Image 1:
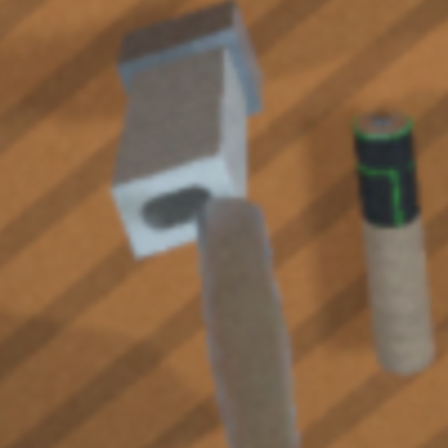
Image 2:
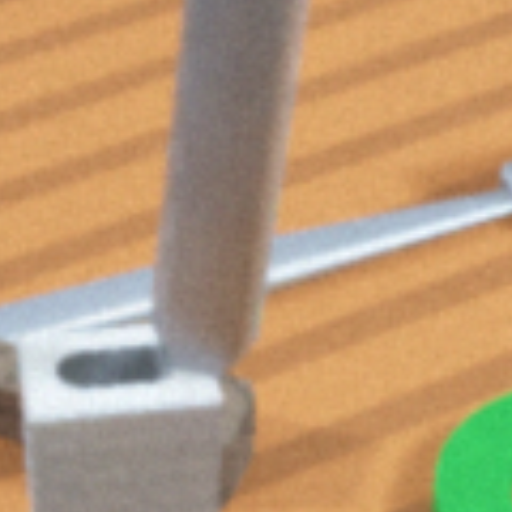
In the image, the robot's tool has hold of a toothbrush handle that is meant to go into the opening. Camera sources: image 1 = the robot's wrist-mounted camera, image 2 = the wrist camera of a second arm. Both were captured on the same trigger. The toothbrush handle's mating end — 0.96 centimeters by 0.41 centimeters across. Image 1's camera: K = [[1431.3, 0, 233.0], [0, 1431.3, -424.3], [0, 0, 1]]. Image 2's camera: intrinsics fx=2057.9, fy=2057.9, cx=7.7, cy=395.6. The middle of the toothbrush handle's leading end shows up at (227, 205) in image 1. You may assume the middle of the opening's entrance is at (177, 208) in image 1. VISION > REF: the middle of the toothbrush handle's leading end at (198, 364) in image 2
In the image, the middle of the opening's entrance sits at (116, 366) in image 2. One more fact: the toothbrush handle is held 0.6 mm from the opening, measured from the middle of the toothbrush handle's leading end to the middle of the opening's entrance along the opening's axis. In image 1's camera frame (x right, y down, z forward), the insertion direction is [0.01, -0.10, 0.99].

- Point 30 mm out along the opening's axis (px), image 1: (164, 339)
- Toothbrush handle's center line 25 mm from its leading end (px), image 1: (240, 291)
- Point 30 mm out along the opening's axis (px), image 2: (107, 75)
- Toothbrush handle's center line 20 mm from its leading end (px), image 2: (224, 165)
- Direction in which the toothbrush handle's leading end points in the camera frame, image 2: [-0.05, 0.80, 0.60]
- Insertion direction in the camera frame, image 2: [0.06, 0.75, 0.66]
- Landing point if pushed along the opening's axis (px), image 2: (198, 370)
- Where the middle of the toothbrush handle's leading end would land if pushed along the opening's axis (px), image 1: (227, 202)
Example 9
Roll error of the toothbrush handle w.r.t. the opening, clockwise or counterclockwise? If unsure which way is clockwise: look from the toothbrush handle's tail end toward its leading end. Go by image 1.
Clockwise
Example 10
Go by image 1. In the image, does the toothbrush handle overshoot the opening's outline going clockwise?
Yes.
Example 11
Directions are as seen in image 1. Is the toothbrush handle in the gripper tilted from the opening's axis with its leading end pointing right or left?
Left
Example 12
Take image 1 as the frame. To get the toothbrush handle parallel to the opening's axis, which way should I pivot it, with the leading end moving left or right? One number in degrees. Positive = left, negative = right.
-4.5
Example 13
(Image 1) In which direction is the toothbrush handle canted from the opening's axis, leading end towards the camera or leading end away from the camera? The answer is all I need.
Away
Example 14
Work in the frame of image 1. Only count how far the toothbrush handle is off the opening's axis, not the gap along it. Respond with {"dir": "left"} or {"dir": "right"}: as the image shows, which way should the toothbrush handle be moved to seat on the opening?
{"dir": "left"}
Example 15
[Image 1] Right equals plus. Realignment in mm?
-7.0 mm
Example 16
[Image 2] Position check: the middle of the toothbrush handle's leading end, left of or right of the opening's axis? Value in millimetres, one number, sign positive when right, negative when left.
7.1
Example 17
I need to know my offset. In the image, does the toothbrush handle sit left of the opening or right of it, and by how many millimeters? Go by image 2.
Right of it, 7.1 mm
